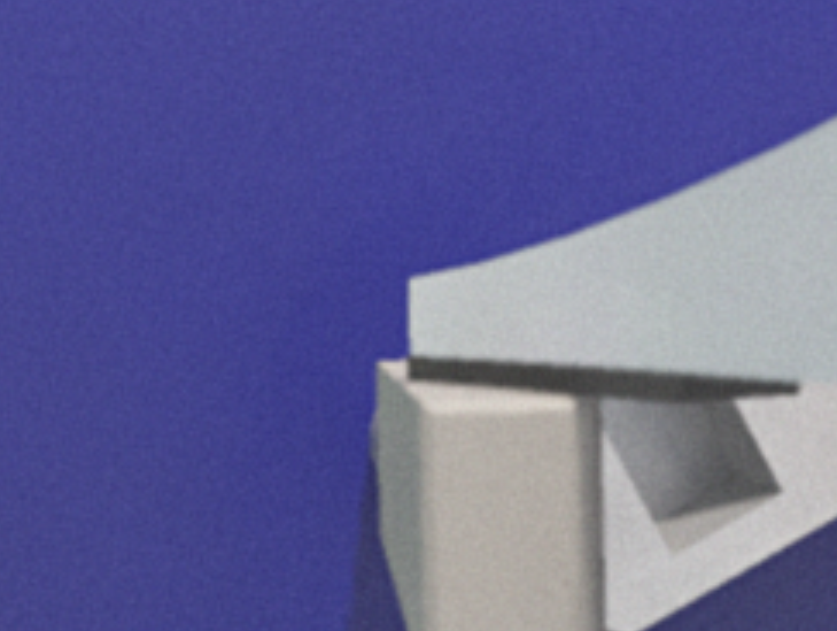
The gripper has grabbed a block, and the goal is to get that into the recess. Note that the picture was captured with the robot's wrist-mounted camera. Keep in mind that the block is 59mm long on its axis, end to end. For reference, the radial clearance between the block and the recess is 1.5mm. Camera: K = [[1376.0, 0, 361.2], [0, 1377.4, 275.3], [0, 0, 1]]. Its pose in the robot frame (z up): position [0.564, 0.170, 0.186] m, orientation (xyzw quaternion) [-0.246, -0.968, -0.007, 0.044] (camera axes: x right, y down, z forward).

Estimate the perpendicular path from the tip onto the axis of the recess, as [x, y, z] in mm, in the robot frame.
[-24.3, 13.3, 0.0]

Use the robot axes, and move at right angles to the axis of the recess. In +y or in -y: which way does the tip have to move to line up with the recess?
+y

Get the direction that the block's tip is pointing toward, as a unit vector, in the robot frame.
[-0.04, 0.04, -1.00]

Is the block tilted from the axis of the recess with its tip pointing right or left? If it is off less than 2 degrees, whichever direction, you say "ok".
Right

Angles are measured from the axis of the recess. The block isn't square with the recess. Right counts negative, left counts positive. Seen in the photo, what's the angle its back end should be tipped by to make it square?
-3°

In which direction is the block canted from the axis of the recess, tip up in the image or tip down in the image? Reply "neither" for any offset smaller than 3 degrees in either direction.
neither

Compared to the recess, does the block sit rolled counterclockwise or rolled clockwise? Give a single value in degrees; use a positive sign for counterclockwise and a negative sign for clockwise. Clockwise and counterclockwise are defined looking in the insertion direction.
-27

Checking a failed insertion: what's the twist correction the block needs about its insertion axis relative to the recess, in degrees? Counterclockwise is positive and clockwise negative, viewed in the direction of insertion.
27°

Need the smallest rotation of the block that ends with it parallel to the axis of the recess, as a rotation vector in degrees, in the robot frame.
[-2, -2, 0]

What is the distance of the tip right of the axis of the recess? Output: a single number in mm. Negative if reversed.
-27.7

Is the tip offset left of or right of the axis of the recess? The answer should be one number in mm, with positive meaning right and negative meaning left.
-27.7
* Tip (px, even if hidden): [432, 445]
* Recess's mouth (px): [683, 440]
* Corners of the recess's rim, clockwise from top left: [581, 388], [694, 324], [784, 492], [671, 557]
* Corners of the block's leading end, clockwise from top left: [383, 368], [478, 365], [481, 523], [387, 526]
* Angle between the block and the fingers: 26 degrees
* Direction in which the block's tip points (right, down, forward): [-0.03, 0.02, 1.00]
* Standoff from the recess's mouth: 2.8 mm
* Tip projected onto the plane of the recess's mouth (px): [428, 442]
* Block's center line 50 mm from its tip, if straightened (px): [536, 529]
